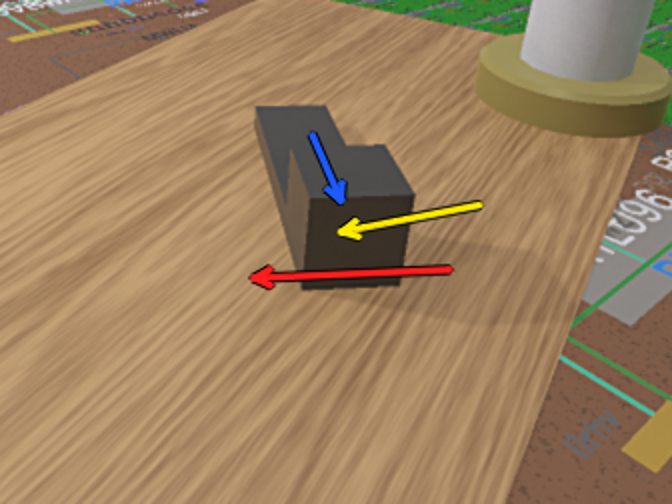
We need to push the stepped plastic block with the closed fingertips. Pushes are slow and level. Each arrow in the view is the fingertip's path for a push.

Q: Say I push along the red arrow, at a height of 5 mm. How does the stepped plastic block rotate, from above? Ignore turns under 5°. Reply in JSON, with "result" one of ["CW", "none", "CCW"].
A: {"result": "CW"}
